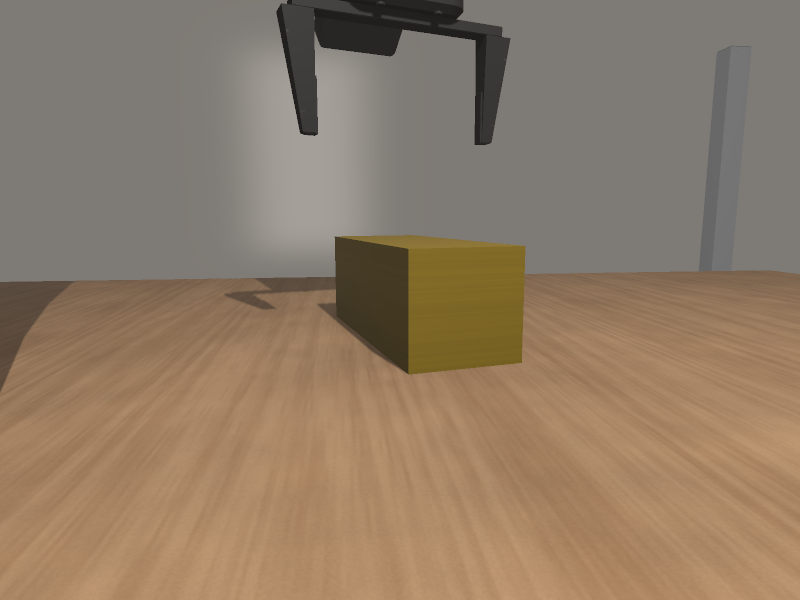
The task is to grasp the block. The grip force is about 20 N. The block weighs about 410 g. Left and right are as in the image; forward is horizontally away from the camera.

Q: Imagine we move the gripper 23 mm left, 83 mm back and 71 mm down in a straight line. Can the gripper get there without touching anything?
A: No.
